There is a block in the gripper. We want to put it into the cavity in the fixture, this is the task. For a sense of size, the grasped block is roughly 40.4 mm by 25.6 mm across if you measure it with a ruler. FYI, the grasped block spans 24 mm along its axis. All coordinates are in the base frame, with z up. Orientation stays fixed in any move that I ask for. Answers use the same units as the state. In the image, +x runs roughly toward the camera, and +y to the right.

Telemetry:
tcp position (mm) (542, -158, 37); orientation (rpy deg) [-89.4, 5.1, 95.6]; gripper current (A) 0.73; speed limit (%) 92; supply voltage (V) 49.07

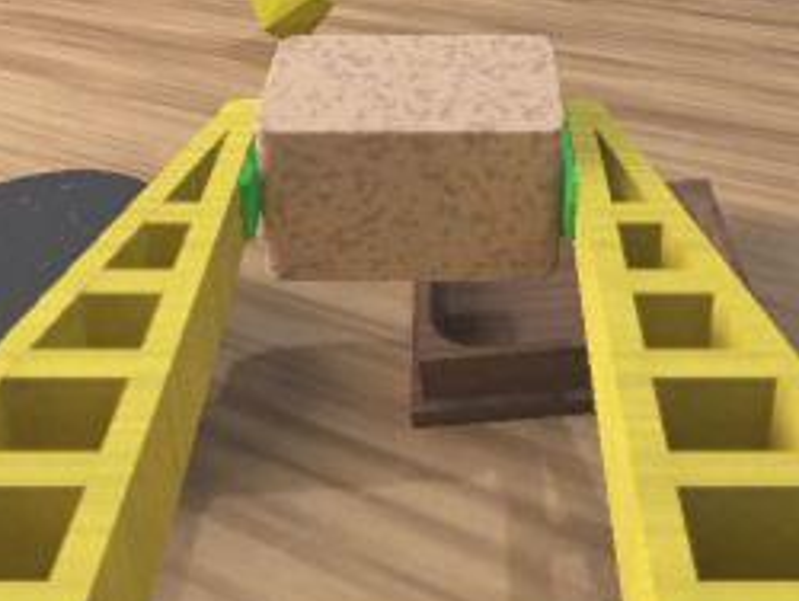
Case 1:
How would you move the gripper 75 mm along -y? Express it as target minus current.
(0, -75, 0)

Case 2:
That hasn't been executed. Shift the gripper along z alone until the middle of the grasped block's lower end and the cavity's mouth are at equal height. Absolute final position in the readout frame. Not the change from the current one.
(542, -158, 16)
